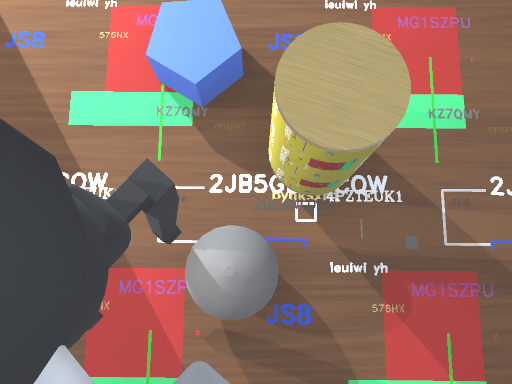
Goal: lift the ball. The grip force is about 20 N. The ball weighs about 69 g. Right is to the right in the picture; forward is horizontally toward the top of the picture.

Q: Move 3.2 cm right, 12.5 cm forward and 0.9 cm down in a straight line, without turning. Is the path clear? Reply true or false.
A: false
